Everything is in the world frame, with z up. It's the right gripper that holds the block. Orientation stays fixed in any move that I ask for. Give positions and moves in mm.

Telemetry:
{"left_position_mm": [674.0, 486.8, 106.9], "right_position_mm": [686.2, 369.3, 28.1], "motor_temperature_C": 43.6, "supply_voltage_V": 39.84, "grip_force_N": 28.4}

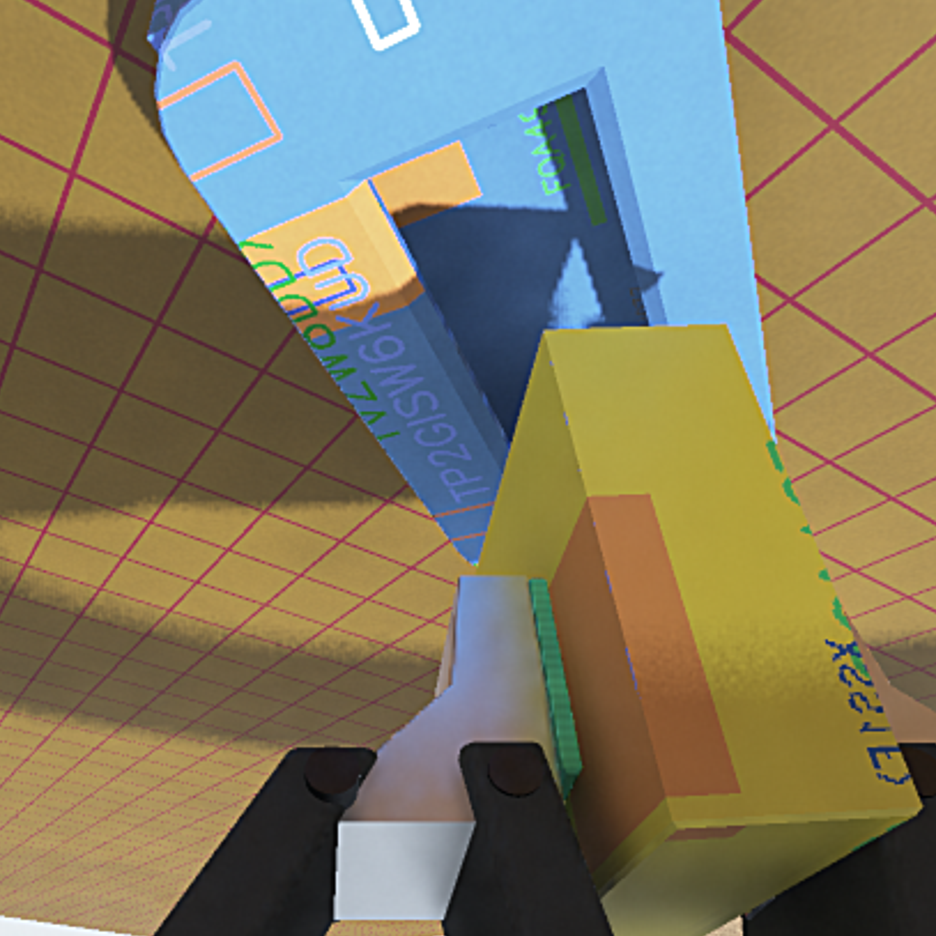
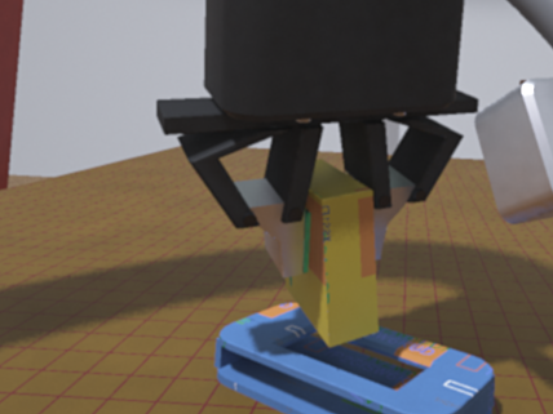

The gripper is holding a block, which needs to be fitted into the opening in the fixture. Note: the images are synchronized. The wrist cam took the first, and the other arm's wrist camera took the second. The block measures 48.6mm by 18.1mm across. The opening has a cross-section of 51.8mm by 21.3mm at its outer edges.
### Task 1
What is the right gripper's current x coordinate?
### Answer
686.2 mm
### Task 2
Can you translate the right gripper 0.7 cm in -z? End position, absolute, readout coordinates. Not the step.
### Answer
[686.2, 369.3, 21.1]
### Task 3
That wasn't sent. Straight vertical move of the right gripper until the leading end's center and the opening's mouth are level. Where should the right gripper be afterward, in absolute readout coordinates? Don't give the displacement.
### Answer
[686.2, 369.3, 15.9]
